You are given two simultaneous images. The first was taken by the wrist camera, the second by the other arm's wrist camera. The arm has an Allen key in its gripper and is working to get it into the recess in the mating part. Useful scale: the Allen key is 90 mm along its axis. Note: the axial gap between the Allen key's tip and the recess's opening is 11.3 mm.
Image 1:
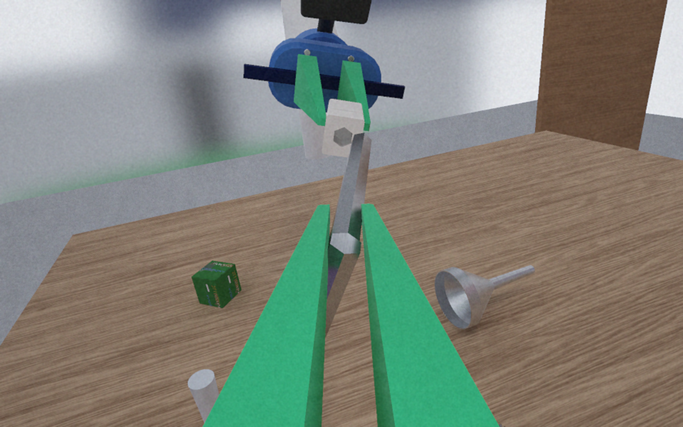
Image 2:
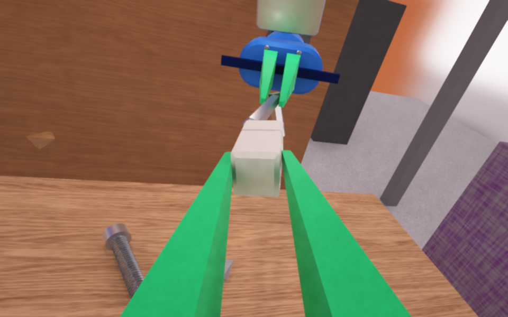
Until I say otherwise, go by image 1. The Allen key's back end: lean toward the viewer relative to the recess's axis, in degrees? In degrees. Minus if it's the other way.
-4
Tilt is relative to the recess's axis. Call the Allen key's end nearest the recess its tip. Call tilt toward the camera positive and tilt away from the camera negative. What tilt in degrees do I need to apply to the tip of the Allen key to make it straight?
-4°
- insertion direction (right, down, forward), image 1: [0.01, -0.46, 0.89]
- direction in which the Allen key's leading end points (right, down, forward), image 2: [-0.21, 0.35, -0.91]
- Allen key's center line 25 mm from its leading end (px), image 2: (260, 116)
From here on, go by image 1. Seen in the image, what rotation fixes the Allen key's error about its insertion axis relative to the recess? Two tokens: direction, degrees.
anticlockwise 8
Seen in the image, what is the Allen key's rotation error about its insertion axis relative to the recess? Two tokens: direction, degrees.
clockwise 8
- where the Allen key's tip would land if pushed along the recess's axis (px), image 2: (247, 134)
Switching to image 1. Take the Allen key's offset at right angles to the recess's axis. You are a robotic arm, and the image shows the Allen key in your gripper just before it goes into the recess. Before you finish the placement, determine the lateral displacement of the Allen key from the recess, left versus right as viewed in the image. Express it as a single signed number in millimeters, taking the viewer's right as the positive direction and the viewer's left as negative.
+8.5 mm
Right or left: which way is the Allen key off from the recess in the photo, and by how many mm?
Right, 8.5 mm
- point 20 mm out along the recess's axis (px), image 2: (267, 125)
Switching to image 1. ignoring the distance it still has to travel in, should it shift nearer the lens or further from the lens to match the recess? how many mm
further from the lens, 0.9 mm
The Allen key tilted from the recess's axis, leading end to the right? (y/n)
yes
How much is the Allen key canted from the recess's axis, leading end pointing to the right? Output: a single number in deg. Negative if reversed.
6
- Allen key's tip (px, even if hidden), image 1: (361, 141)
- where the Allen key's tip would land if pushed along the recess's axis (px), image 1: (360, 134)
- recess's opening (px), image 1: (342, 137)
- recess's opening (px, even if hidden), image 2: (264, 139)
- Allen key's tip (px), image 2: (250, 126)
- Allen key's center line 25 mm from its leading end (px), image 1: (357, 164)
